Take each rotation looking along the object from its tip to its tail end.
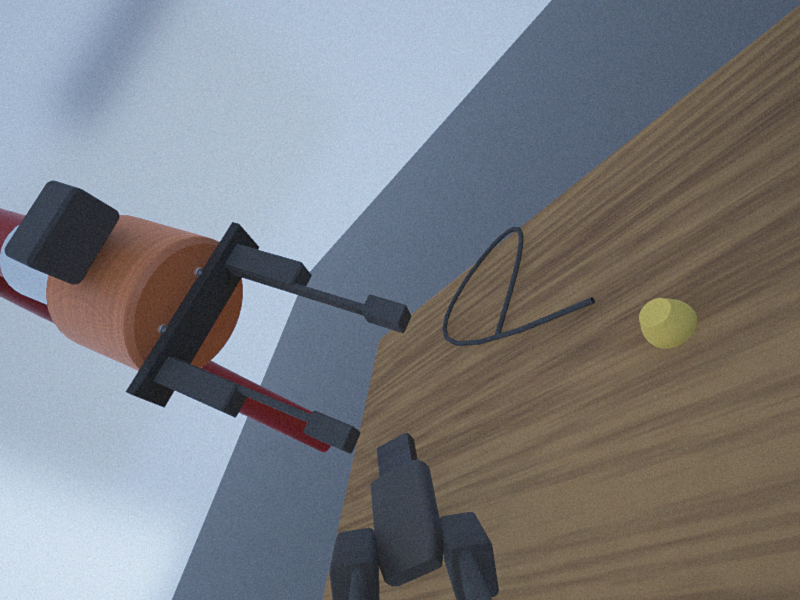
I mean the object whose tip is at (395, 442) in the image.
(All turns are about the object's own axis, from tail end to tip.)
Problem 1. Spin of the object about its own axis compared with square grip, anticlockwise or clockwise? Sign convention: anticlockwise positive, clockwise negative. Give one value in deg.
-29

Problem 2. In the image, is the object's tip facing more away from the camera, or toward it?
Away

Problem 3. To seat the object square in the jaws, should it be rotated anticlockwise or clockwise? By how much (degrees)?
Anticlockwise, 29°
